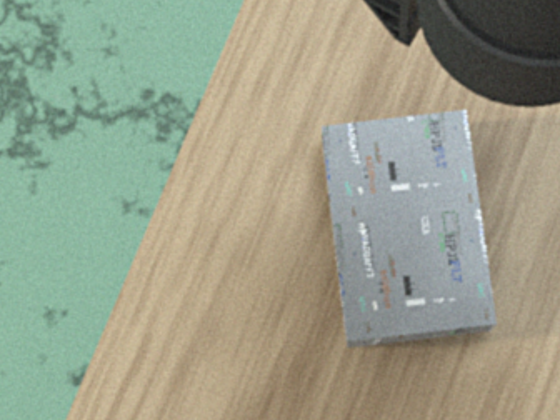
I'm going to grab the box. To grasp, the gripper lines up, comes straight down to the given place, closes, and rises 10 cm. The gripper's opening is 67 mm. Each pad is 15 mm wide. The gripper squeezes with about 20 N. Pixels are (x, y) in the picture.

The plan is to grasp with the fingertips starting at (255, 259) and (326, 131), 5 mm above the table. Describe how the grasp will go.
A finger hits the box on the way in.
